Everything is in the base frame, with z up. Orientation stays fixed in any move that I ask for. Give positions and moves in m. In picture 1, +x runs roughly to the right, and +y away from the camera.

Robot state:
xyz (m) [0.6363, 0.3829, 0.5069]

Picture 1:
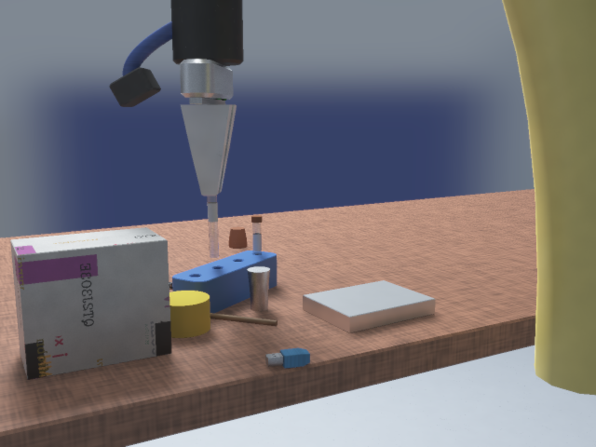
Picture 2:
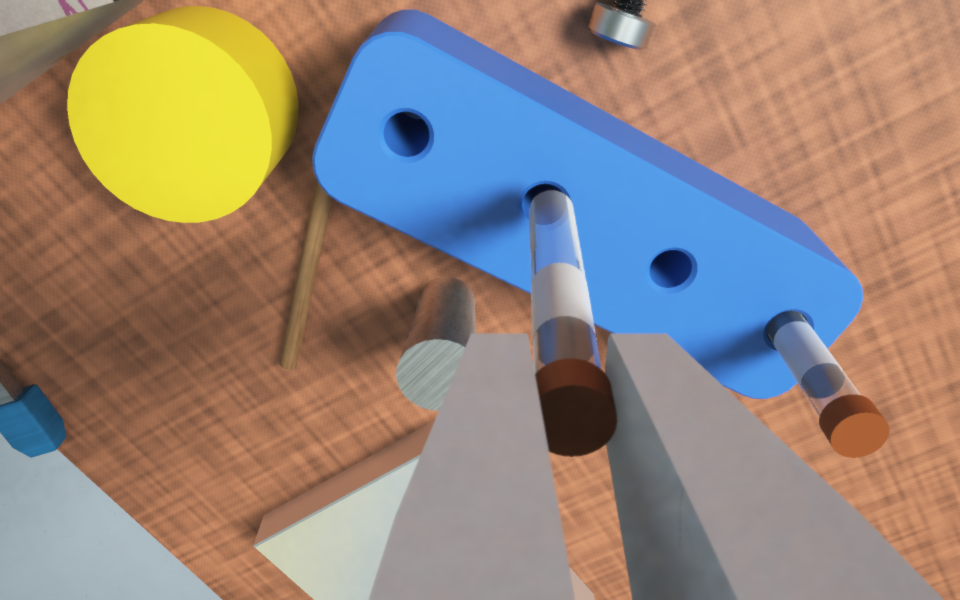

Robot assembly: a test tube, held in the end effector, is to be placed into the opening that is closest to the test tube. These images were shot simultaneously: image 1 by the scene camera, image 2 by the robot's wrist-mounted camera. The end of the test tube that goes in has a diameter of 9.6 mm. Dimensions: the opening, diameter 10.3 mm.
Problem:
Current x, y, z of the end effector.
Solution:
[0.6363, 0.3829, 0.5069]
